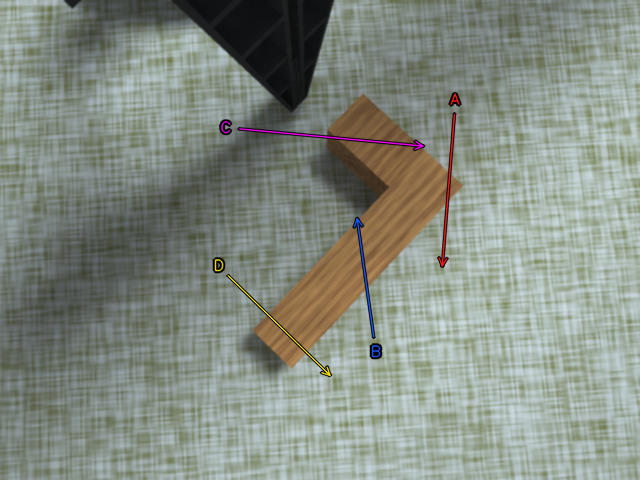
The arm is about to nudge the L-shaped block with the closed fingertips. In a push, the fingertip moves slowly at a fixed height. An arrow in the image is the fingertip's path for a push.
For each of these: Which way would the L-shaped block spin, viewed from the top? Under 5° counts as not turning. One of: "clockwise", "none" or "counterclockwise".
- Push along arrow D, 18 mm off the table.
counterclockwise
